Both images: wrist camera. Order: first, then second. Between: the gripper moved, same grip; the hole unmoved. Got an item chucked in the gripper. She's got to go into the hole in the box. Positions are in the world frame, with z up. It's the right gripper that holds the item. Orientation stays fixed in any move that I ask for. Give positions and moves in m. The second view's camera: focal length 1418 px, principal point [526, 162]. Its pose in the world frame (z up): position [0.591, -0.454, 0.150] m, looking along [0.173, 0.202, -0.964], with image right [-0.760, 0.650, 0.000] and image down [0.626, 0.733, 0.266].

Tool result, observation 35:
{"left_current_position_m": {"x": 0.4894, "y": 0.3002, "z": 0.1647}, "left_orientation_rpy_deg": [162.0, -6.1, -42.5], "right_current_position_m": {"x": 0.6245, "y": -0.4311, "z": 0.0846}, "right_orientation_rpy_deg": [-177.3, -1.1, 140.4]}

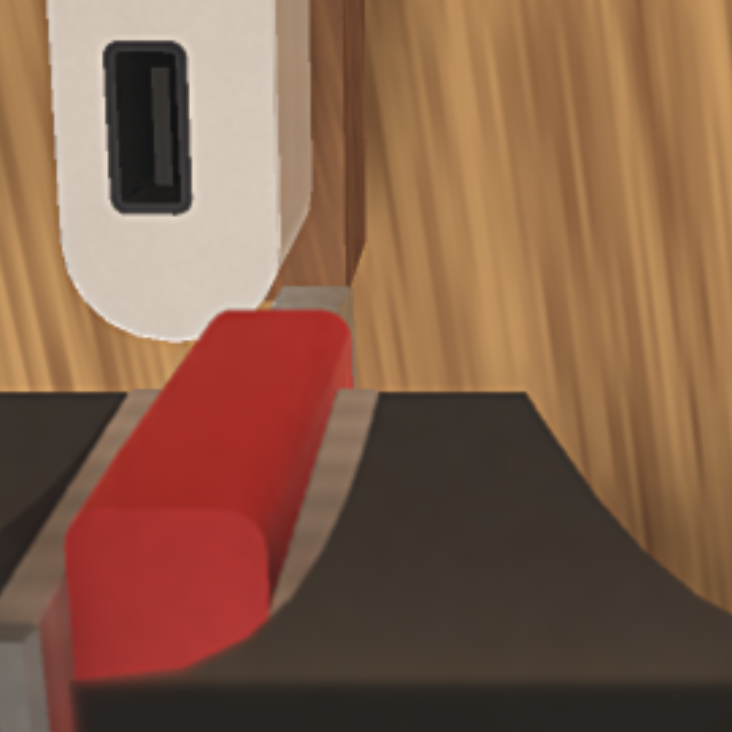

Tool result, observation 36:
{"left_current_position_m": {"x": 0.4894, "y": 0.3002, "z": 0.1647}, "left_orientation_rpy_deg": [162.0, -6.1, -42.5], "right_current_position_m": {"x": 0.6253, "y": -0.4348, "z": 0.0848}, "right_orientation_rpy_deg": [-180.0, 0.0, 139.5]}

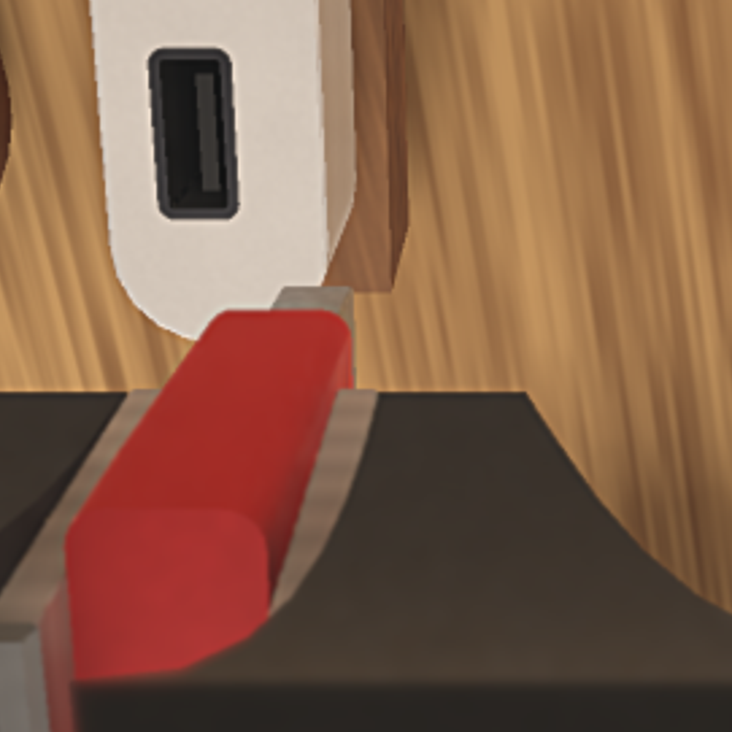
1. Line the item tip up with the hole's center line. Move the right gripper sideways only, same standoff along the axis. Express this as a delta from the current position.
{"x": 0.0042, "y": -0.0155, "z": 0.0000}
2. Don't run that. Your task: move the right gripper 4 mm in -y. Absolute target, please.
{"x": 0.6253, "y": -0.4388, "z": 0.0848}
